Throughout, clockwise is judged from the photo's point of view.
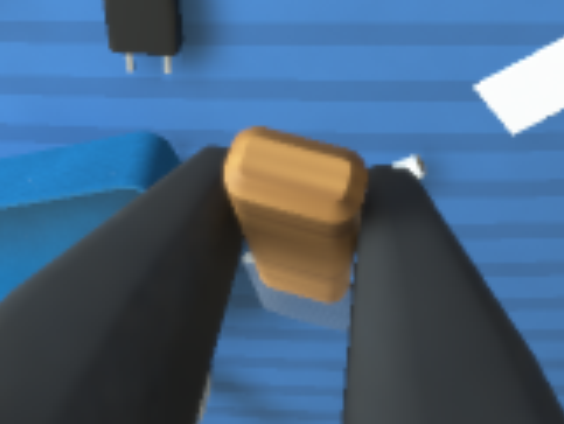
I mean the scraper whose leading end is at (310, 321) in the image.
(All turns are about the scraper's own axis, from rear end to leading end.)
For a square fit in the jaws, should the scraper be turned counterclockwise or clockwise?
Counterclockwise
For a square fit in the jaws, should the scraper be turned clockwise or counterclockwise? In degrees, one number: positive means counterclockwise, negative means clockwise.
9
